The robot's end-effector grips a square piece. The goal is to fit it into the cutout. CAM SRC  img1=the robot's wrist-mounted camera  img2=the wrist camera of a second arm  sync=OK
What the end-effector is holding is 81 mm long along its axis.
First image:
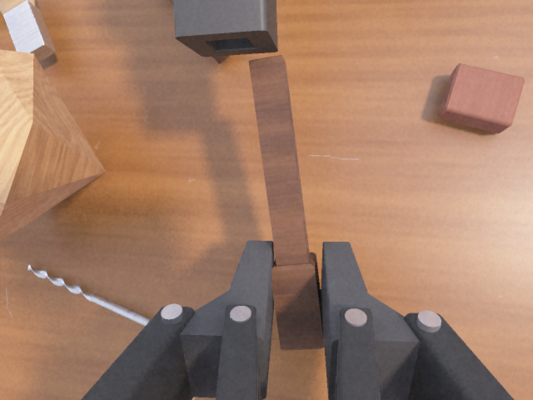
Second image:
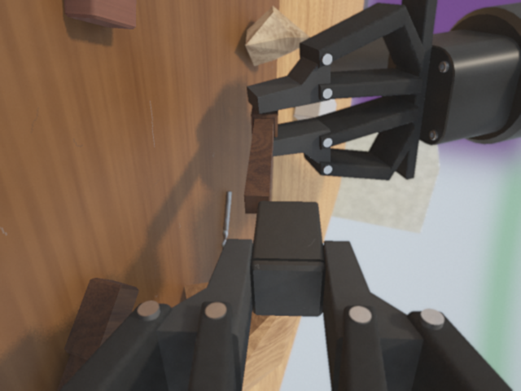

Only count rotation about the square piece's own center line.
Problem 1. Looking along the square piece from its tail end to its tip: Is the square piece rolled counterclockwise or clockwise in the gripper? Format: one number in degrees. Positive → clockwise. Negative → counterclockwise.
-4.4
